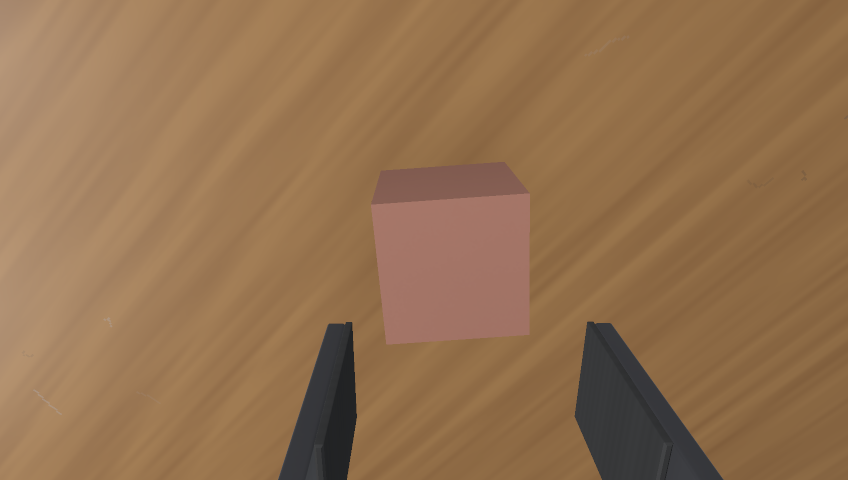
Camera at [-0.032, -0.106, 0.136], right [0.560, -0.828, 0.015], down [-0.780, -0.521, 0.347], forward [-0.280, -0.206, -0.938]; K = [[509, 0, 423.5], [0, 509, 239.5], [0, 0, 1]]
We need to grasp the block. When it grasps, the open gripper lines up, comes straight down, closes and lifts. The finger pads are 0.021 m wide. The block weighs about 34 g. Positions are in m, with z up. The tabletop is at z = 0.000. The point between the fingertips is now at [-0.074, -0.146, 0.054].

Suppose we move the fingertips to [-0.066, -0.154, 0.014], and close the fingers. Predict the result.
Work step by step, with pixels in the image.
Open fingertips: [413, 275] and [576, 275]
Their height above the table: 0.014 m
Way in: a finger hits the block at [412, 341].
Answer: A finger hits the block on the way in.

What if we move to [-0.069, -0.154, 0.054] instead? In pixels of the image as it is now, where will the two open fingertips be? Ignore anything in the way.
[402, 371] and [626, 370]

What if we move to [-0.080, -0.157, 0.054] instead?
[385, 419] and [601, 418]

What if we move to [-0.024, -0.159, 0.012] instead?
[524, 152] and [698, 153]

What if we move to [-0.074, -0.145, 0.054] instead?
[351, 369] and [577, 368]
